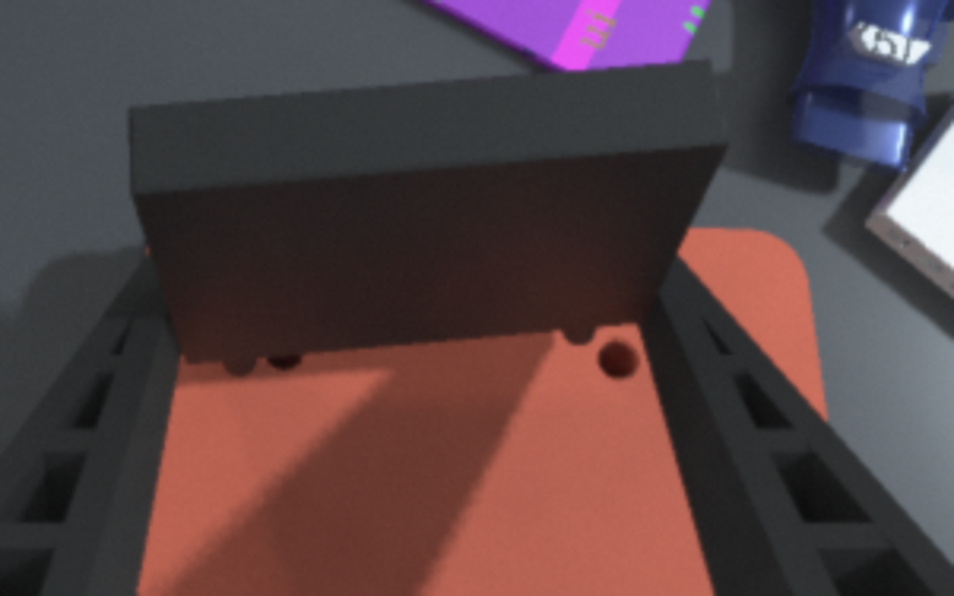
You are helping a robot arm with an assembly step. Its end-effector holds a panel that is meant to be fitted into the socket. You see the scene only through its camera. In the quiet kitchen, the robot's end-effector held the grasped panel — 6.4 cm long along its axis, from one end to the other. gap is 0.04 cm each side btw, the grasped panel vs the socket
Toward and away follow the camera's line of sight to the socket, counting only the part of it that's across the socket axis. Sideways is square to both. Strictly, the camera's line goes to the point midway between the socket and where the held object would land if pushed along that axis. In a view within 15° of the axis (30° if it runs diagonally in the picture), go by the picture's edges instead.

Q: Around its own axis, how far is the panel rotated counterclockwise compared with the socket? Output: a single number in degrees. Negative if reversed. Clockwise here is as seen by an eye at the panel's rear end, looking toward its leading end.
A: 5.4

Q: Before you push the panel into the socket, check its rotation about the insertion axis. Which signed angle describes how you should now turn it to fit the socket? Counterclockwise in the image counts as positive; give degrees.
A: -5.4°

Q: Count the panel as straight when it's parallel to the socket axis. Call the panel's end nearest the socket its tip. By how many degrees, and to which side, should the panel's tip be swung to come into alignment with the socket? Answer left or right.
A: 4.7 degrees, left

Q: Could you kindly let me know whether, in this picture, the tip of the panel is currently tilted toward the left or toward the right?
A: The tip is tilted toward the right.

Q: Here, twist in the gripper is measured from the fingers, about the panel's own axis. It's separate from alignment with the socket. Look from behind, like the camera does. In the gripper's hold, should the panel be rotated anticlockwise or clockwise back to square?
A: It should be rotated clockwise by 5.4 degrees.

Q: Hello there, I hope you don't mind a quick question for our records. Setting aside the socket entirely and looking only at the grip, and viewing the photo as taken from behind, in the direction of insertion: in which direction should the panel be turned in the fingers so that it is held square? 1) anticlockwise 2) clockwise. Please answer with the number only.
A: 2

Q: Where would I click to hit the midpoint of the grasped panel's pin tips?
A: (409, 346)

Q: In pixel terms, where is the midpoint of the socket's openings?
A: (452, 354)

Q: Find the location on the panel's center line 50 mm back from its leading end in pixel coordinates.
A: (422, 185)

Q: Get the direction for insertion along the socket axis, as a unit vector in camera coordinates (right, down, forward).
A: [-0.09, 0.46, 0.88]

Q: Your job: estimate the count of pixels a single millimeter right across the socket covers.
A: 7.8

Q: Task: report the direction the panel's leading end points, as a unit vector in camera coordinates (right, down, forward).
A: [0.00, 0.47, 0.88]

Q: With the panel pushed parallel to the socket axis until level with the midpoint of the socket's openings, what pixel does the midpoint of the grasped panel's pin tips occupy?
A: (407, 352)
